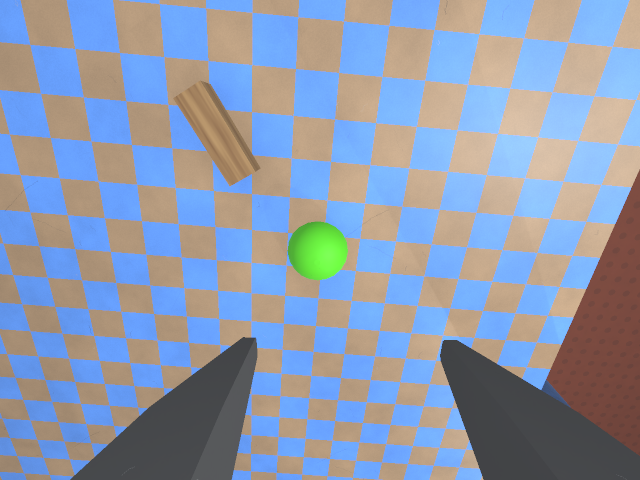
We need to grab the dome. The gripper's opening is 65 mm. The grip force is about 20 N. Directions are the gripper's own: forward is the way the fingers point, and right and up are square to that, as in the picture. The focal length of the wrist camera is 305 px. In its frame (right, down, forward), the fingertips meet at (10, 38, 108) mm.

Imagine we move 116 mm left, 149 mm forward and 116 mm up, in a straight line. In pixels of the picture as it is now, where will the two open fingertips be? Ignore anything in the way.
(118, 55) and (214, 56)

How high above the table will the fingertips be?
6 mm

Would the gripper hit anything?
No.

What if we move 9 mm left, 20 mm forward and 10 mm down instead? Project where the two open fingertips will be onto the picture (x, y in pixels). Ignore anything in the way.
(248, 332) and (400, 334)

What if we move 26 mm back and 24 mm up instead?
(229, 337) and (493, 340)

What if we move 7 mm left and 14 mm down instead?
(239, 377) and (415, 379)

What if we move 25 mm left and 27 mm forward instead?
(213, 303) and (362, 305)
